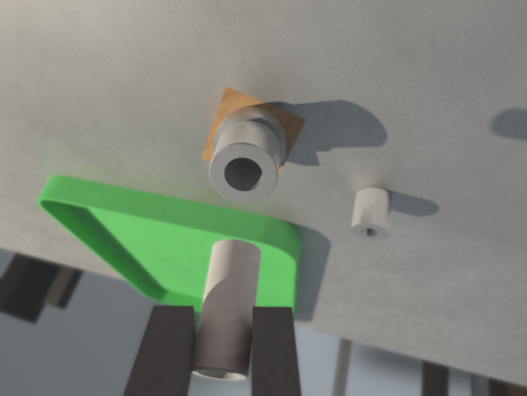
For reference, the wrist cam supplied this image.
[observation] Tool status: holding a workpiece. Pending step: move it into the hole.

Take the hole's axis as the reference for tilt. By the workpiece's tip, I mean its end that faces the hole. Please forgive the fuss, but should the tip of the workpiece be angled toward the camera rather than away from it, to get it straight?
No
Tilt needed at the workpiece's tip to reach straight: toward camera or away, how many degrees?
Away, 22°
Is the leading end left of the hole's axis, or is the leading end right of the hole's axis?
Right
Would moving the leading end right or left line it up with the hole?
Left
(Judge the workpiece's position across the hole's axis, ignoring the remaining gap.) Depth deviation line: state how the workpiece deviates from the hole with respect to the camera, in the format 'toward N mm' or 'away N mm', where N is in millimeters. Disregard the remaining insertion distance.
away 2.0 mm
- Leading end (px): [237, 250]
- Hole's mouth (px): [243, 174]
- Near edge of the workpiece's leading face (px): [240, 240]
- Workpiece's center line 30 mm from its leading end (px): [219, 374]
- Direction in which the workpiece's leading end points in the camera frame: [0.09, -0.82, 0.56]
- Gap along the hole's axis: 35.4 mm
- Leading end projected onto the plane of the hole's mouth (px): [250, 181]
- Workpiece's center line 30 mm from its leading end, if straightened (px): [217, 351]
